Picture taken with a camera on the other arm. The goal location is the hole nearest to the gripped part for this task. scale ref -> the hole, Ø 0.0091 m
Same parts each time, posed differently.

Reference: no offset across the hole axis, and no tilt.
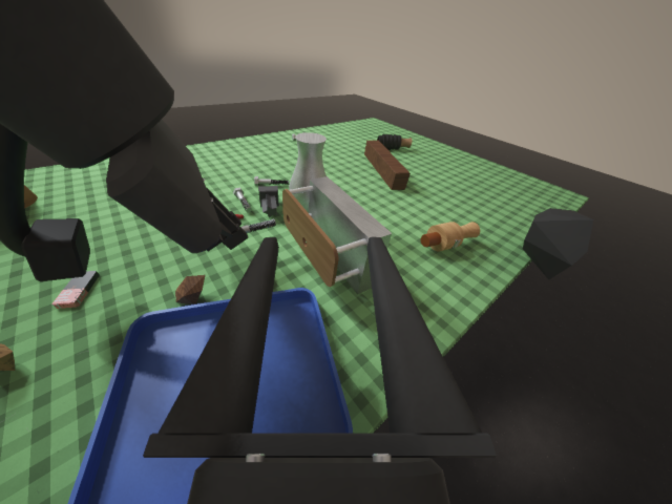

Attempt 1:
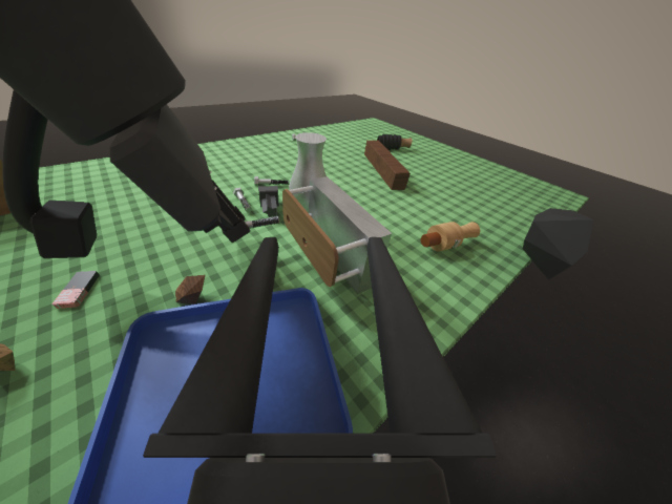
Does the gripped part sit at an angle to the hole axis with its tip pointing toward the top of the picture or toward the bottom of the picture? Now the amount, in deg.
4° down
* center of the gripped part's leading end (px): (278, 219)
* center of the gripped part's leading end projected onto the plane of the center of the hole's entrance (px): (287, 217)
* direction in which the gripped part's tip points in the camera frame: [0.89, -0.21, 0.39]

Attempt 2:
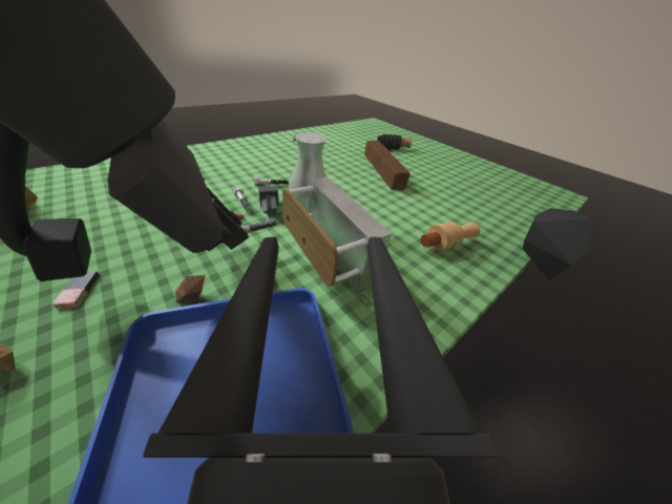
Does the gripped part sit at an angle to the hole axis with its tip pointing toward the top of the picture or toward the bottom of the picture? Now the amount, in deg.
0°
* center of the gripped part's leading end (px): (275, 222)
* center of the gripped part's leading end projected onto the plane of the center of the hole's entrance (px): (288, 219)
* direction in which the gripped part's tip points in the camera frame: [0.87, -0.27, 0.41]

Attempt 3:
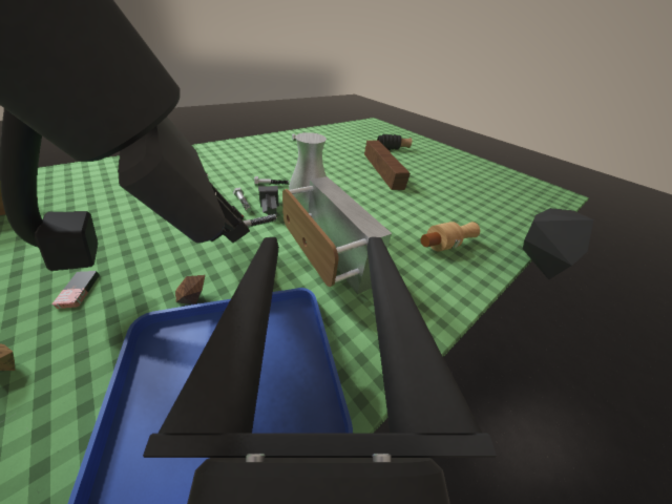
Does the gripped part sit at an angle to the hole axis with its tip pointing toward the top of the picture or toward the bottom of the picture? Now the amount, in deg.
1° down
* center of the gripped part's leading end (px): (275, 217)
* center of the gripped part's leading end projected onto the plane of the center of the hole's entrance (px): (285, 215)
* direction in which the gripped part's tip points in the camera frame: [0.88, -0.26, 0.40]

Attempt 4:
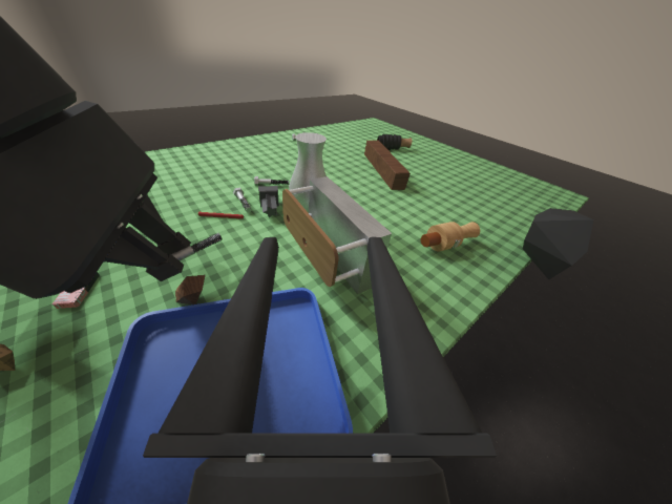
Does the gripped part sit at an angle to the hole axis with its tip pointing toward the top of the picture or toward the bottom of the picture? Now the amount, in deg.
12° up
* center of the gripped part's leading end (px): (220, 236)
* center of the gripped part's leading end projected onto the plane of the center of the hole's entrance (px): (288, 219)
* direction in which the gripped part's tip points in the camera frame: [0.66, -0.46, 0.59]
